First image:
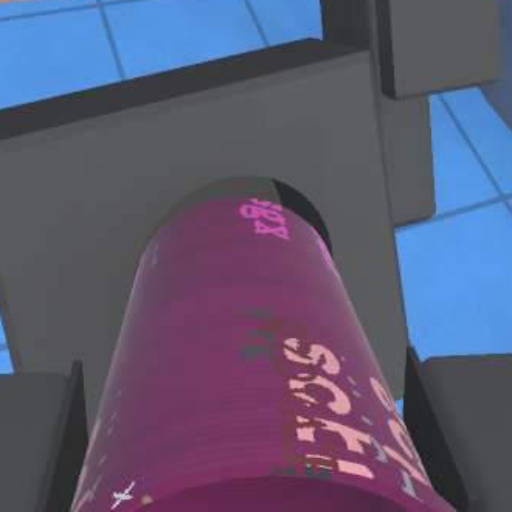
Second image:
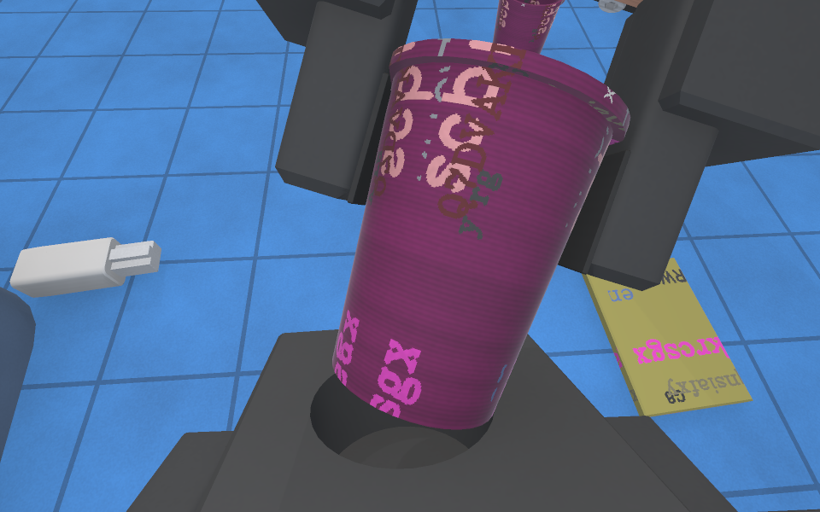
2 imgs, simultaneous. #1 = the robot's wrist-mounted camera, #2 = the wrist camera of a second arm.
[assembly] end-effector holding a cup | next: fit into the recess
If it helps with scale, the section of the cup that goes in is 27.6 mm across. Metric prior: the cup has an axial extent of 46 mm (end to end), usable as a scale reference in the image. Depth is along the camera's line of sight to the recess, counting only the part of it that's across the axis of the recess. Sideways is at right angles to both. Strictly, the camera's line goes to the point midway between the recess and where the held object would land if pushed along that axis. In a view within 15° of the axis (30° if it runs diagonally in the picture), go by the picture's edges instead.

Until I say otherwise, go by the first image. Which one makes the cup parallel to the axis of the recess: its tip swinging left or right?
Left
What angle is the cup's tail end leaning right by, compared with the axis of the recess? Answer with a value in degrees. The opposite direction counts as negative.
-20
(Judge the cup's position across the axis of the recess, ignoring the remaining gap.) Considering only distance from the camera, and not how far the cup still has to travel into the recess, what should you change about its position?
Move it farther from the camera
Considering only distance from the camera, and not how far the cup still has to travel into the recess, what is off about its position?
It is too close to the camera
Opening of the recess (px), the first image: [237, 280]
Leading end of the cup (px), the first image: [235, 287]
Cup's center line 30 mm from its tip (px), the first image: [249, 473]
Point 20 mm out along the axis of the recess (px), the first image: [296, 350]
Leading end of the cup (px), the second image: [413, 377]
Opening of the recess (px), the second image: [402, 397]
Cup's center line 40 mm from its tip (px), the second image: [488, 142]
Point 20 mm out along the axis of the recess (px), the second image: [399, 289]
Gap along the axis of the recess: 4.8 mm
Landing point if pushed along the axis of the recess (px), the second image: [413, 402]
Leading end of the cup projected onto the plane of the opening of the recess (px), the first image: [224, 273]
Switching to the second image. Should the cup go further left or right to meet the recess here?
left
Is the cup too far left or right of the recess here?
right
